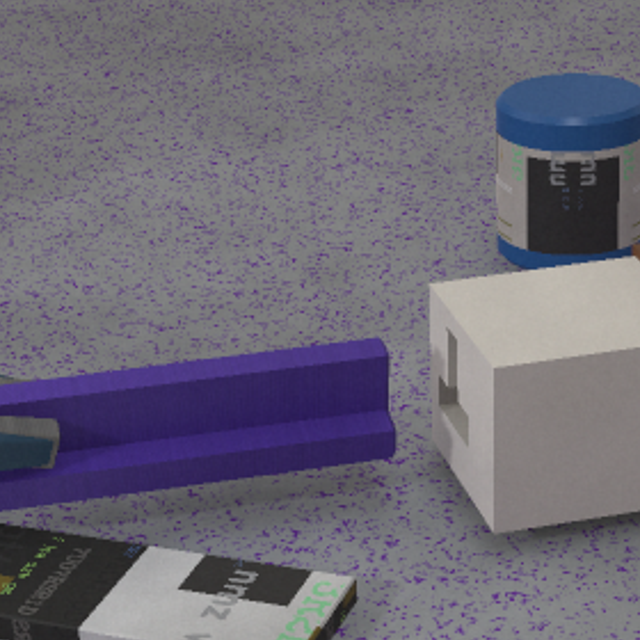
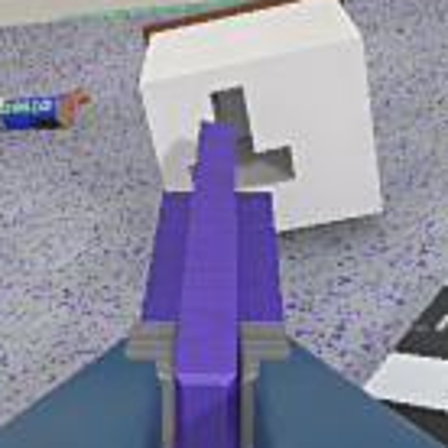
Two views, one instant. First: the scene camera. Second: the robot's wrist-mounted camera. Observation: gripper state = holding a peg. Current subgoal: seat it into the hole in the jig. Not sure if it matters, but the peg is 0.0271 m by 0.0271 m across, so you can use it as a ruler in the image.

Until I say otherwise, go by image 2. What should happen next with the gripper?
Turn the peg 11.9° counterclockwise, as seen from its tail end. Move the peg 5.2 mm right and 2.6 mm closer to the camera. Then slide it straight in.
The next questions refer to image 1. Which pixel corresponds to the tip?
(385, 386)
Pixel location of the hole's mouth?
(452, 380)
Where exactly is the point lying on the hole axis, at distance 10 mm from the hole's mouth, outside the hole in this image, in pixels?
(416, 385)
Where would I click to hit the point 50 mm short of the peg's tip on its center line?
(200, 411)
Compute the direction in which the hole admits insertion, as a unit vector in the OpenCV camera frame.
[0.97, -0.14, 0.19]
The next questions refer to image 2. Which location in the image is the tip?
(217, 173)
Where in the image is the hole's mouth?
(236, 140)
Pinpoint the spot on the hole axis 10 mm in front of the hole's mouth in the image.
(237, 153)
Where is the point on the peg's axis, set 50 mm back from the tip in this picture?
(213, 260)
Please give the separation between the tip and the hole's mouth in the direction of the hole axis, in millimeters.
17.0 mm
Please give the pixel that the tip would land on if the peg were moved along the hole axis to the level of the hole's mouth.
(216, 151)
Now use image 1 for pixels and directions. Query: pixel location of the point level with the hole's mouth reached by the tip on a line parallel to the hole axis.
(447, 378)
